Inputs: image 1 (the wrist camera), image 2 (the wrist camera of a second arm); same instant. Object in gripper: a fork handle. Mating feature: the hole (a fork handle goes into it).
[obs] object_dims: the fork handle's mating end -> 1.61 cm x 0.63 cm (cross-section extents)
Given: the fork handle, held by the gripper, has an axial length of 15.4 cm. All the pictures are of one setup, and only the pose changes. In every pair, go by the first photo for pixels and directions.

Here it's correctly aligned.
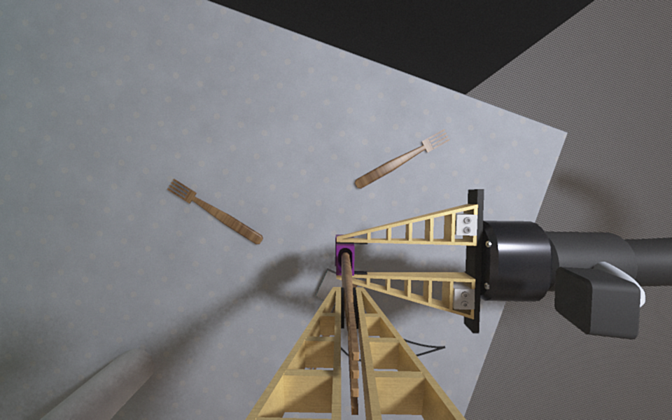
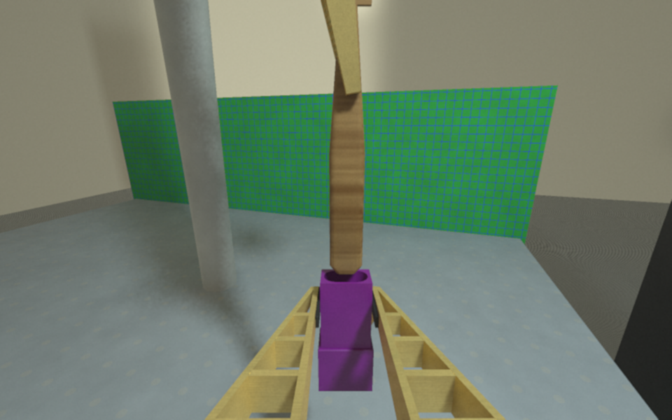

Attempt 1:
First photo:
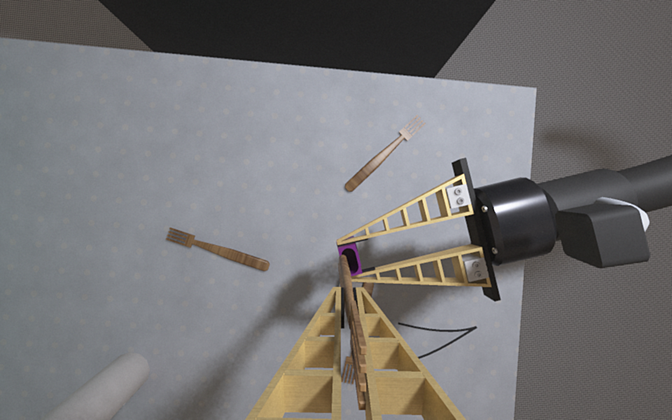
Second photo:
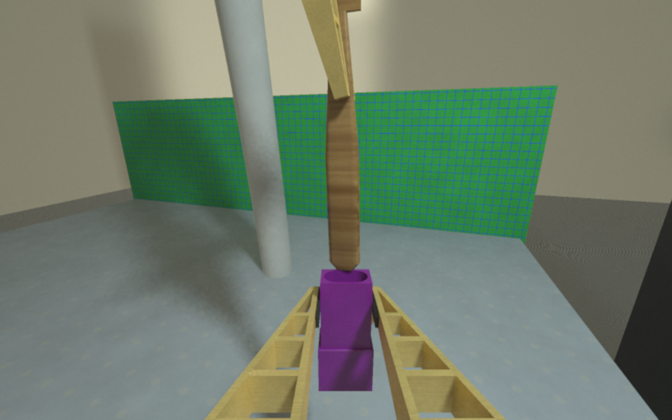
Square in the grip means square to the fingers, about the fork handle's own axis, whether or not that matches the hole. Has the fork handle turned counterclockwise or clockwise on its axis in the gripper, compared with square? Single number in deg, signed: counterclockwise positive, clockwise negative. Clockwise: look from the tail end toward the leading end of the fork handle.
0.0
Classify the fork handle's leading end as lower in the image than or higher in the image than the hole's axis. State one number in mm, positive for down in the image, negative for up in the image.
1.9
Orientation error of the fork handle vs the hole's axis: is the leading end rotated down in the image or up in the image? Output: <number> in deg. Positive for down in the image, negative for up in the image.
-1.3
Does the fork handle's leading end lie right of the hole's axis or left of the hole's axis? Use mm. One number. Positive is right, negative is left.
-6.5
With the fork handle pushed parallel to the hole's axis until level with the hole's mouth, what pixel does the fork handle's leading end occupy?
[342, 263]
